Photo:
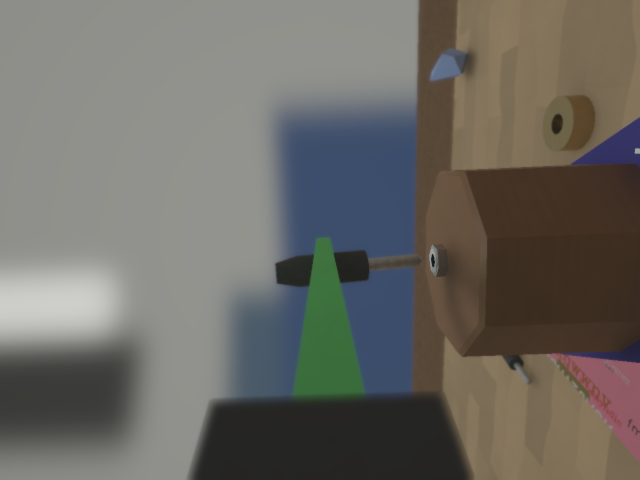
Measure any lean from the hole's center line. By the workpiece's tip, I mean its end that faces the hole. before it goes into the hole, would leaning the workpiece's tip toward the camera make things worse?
no

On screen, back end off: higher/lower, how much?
Lower, 3°
